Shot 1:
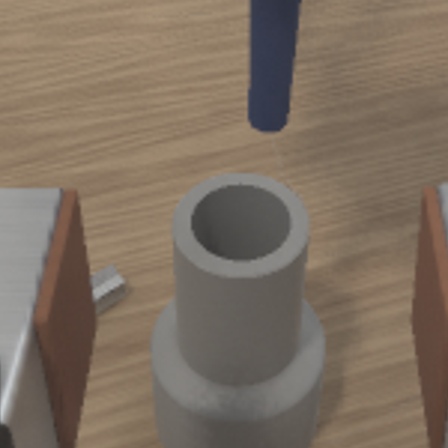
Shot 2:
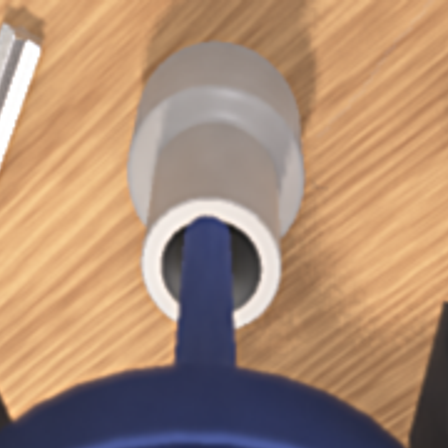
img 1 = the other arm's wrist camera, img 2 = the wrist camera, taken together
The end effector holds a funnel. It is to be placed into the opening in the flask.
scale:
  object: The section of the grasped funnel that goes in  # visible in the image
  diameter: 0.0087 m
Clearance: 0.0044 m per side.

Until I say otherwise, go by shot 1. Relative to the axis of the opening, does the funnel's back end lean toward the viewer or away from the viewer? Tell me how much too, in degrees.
1.6 degrees toward
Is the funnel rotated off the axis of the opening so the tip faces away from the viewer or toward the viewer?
Away
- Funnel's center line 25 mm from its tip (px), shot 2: (205, 323)
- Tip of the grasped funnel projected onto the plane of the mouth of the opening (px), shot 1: (265, 174)
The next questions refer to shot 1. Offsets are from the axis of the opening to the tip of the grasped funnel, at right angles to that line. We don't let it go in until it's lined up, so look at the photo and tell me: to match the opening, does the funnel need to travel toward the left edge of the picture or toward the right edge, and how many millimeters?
Toward the left edge, 4.1 mm
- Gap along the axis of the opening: 14.0 mm
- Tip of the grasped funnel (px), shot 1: (268, 118)
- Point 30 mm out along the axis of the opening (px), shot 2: (206, 363)
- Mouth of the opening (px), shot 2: (211, 269)
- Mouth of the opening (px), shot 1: (241, 221)
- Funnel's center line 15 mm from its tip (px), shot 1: (272, 54)
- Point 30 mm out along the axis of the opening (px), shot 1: (244, 93)
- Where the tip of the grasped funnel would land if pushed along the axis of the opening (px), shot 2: (209, 197)
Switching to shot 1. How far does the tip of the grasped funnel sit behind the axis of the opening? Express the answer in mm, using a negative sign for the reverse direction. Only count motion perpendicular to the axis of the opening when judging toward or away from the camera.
11.4
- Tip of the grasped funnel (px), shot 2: (207, 237)
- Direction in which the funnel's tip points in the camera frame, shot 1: [-0.05, 0.73, 0.68]
